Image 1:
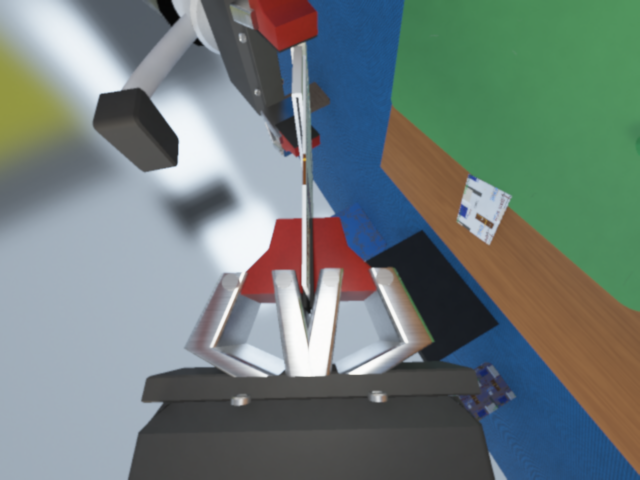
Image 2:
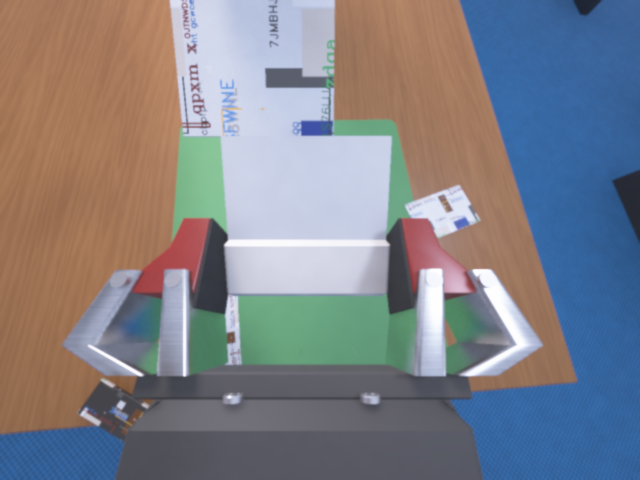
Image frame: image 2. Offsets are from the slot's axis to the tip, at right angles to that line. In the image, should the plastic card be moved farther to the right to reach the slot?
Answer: Yes
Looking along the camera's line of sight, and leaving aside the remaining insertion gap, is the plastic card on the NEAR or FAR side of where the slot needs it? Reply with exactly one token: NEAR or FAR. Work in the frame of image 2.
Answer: FAR
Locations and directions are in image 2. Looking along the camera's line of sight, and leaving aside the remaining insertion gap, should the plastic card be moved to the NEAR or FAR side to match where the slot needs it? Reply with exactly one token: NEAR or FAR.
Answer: NEAR
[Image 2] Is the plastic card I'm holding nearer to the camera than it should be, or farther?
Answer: It's farther than it should be.
